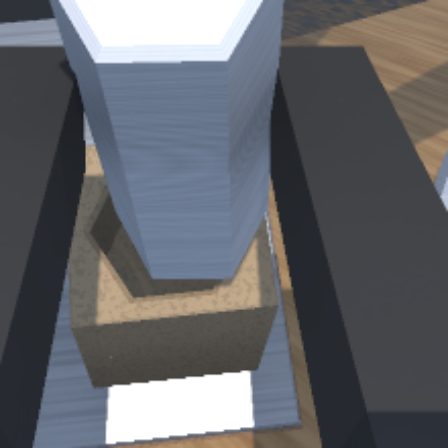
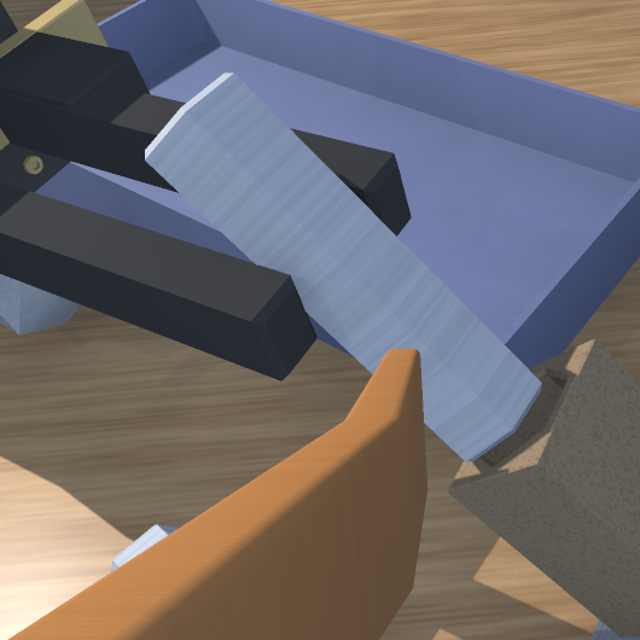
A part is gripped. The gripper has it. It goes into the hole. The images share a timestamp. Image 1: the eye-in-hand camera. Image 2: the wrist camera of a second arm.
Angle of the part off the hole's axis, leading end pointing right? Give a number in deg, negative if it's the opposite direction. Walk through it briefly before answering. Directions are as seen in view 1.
Leading end at (191, 212)
50 mm back along its center line: (177, 88)
If it were straight, that would be at (196, 86)
The difference has a component of 19.2 px left
At about 8.05 px/mm, that's 19.2 / 8.05 = 2.4 mm
Its rear end leans asin(2.4 / 50) = 3° that way, so its leading end points right
So: 3
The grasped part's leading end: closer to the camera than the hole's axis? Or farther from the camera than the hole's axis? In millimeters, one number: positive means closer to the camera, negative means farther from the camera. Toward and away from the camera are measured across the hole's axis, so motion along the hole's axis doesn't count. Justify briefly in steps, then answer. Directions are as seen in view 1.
View 1: leading end at (191, 212), hole at (166, 222)
View 2: leading end at (500, 419), hole at (520, 414)
Let g be the gap along the axis, d the offset away from view 1's camera, and s the offset to the right in view 1
s ≈ 4.1 mm
In view 1 it looks 1.4 mm out along the axis: 0.29 g + 0.96 d - 0.04 s = 1.4
In view 2 it looks 2.3 mm out along the axis: 0.93 g - 0.32 d - 0.19 s = 2.3
Solving: g = 3.5 mm, d = 0.6 mm
So: -0.6
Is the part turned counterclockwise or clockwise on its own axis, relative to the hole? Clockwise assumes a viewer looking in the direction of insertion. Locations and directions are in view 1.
Clockwise
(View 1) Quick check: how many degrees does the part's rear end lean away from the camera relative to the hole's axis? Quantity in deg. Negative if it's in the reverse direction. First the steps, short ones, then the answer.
If it were straight, the part would be seen about 17° from end-on
It's seen about 17° from end-on
Its rear end leans 17 - 17 = 0°
So: 0
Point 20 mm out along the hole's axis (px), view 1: (165, 181)
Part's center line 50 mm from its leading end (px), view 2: (320, 243)
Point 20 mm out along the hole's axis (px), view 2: (451, 352)
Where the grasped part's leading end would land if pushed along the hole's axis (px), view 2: (512, 430)
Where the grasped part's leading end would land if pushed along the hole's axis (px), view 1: (191, 218)
